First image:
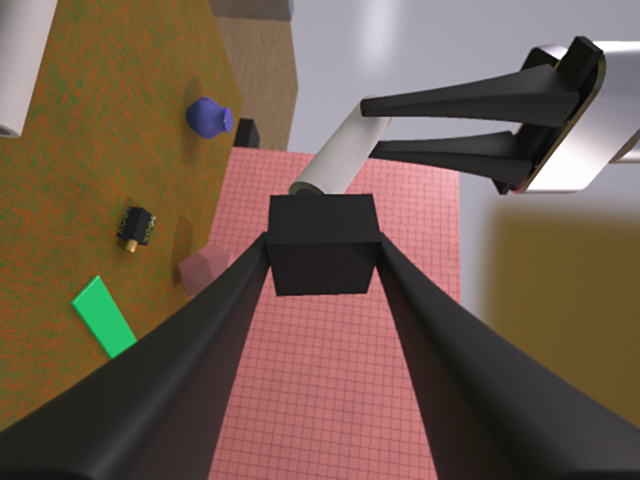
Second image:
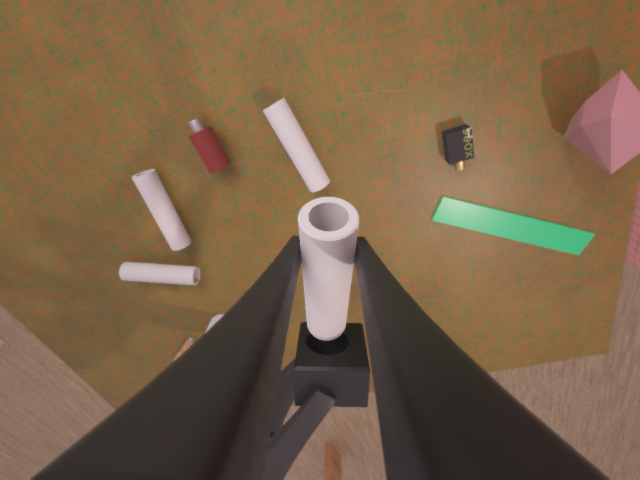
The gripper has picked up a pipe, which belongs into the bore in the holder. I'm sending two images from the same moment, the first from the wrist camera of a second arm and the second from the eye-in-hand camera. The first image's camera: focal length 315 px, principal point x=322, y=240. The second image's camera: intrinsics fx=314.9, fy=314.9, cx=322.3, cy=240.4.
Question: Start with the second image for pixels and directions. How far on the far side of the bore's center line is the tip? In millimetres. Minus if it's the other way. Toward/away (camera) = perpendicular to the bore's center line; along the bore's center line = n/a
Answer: 2
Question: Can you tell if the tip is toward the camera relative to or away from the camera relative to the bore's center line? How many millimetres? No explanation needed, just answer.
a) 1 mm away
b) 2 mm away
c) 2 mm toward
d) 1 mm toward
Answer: b
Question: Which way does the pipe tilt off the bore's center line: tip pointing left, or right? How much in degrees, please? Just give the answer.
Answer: 0°
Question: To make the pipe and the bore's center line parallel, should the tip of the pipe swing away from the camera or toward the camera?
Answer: toward
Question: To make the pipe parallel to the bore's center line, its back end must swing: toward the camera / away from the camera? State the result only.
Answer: away
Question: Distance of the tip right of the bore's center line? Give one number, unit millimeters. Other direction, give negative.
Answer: -1
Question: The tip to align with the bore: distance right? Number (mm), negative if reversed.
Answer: 1
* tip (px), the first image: x=309, y=201
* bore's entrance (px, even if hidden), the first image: x=313, y=220
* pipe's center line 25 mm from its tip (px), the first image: x=330, y=173
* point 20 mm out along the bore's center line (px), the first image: x=312, y=192
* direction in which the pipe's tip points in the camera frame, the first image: [-0.44, 0.70, -0.55]
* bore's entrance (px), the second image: x=327, y=339
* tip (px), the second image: x=326, y=321
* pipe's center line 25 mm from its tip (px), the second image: x=326, y=302
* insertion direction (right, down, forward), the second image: [-0.01, 0.93, 0.36]
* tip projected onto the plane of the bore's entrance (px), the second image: x=326, y=337
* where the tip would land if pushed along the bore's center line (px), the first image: x=310, y=218
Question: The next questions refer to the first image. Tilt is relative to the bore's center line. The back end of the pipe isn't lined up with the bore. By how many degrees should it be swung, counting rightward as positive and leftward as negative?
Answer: -29°
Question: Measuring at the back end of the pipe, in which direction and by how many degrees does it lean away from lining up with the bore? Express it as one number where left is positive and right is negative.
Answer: -29°
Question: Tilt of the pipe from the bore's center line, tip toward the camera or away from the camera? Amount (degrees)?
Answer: 1° toward
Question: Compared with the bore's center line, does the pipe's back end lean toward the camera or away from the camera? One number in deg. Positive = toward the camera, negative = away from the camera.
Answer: -1
